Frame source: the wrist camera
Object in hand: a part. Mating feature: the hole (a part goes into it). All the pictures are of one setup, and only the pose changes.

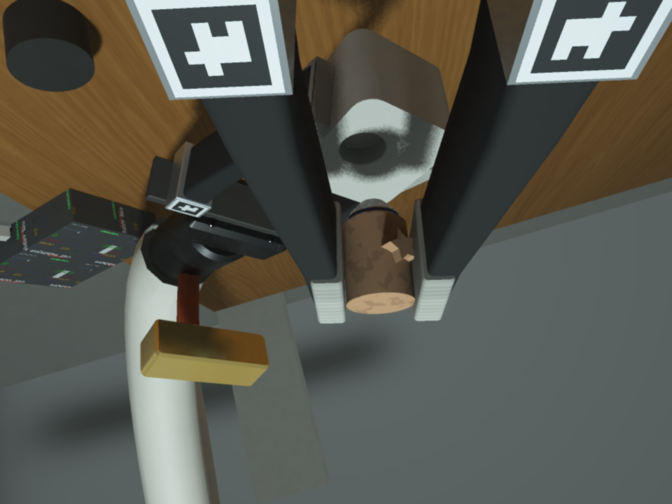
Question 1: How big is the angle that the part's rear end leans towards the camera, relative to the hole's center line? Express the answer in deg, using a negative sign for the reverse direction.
-6
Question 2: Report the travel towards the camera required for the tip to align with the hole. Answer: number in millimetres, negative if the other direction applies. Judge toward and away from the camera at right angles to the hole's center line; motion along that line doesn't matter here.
-5
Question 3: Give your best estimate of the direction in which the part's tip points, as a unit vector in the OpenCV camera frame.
[-0.05, -0.91, 0.41]

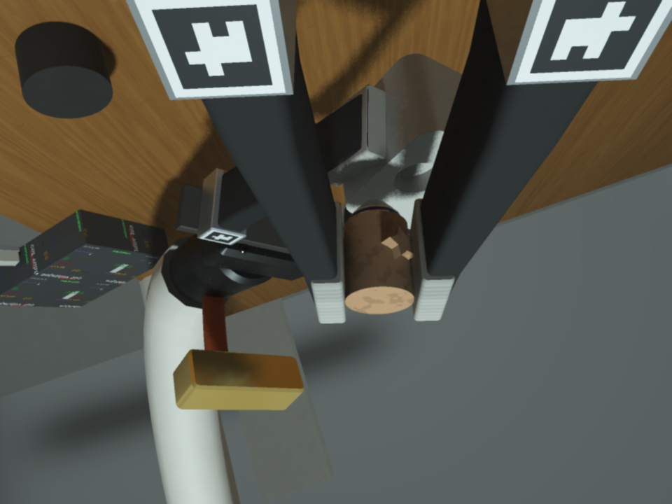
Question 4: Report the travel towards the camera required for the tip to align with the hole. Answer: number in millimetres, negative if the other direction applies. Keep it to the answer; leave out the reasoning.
-6
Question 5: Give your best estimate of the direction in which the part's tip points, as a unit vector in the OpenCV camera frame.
[-0.01, -0.87, 0.49]

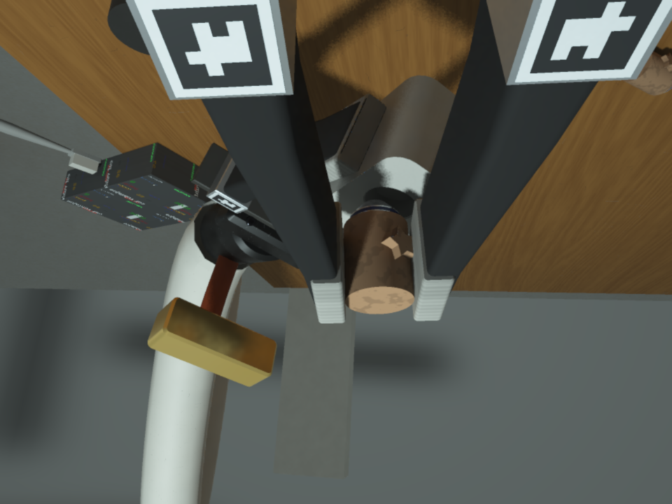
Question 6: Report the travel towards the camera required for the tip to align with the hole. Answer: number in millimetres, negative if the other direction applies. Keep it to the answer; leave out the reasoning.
1
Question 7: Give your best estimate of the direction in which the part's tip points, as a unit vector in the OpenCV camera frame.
[-0.01, -0.87, 0.49]

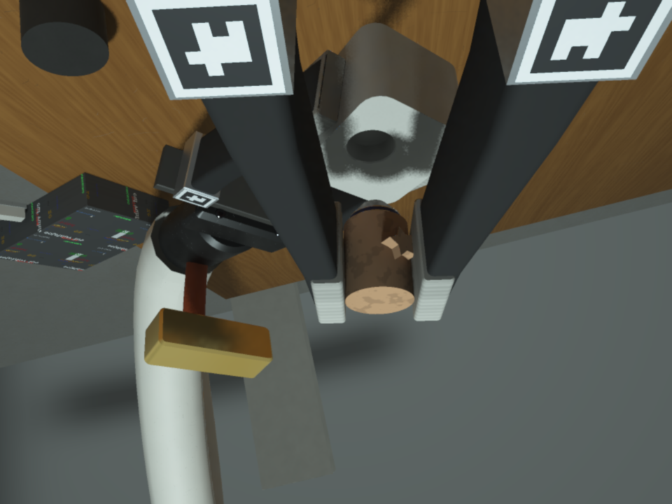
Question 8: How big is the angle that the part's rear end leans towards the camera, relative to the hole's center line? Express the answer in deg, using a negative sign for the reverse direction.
0
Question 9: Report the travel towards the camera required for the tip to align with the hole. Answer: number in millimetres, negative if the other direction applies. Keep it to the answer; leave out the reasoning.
0
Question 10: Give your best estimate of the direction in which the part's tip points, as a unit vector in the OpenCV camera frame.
[-0.01, -0.87, 0.49]

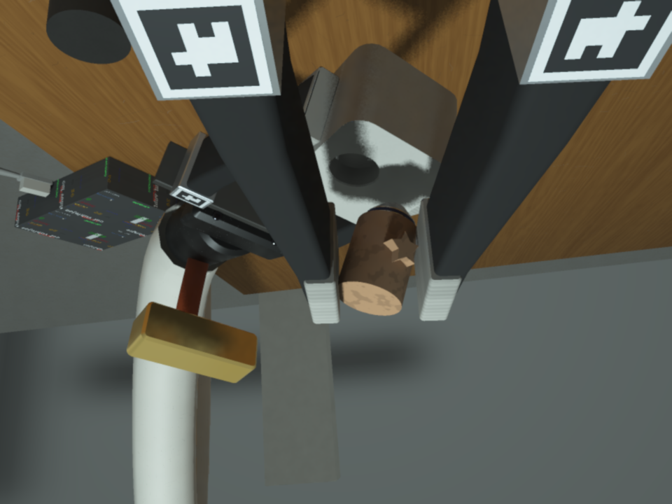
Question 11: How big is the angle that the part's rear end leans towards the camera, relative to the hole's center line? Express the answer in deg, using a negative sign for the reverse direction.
1
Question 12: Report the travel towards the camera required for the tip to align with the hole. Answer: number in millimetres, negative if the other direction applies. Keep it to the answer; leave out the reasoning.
2
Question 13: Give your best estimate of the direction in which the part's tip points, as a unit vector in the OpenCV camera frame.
[0.29, -0.83, 0.48]

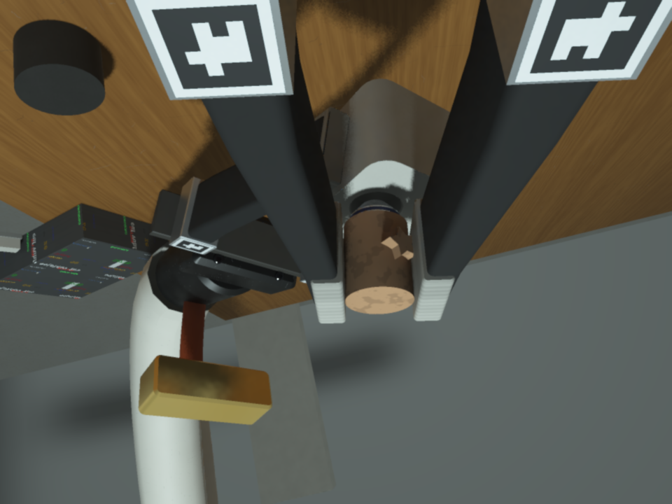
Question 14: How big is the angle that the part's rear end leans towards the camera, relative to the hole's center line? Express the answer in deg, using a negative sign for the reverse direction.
-1
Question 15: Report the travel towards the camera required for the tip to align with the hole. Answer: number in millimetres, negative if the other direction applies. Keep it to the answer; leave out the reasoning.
-3
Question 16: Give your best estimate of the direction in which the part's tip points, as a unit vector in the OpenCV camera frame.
[-0.01, -0.87, 0.49]

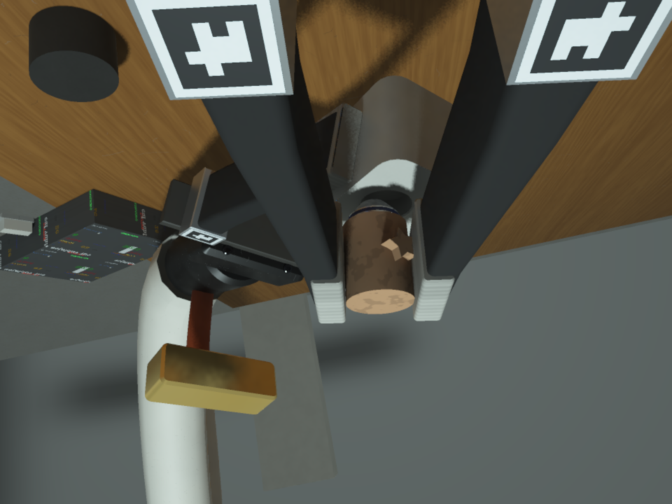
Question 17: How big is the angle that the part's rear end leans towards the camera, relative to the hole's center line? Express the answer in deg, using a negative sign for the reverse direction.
-3
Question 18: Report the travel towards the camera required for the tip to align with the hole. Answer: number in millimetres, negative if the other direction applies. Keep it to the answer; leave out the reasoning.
-3
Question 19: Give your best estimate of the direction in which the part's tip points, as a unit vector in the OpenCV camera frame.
[-0.03, -0.89, 0.45]
